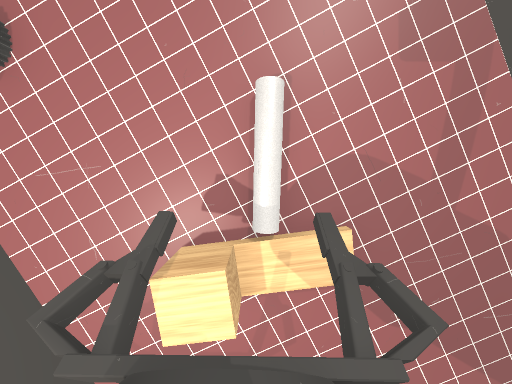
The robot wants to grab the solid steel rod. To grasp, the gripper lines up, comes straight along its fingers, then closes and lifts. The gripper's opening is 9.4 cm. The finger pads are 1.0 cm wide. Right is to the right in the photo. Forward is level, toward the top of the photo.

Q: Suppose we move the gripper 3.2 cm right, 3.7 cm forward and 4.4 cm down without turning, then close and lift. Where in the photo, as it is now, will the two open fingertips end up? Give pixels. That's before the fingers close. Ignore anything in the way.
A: (231, 162) and (338, 163)

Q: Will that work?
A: Yes.

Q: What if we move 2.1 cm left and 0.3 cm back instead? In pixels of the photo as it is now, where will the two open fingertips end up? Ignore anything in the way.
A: (144, 220) and (282, 221)

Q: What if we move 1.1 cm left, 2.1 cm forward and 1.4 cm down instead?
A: (167, 183) and (294, 184)

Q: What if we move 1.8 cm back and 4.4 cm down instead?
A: (196, 223) and (299, 224)

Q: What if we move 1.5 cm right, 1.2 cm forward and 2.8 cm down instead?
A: (208, 194) and (323, 194)

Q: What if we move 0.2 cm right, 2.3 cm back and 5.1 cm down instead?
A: (201, 226) and (300, 227)

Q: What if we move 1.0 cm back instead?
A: (176, 230) and (313, 231)

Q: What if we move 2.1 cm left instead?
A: (144, 215) and (282, 217)

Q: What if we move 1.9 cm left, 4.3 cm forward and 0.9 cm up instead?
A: (134, 149) and (289, 150)
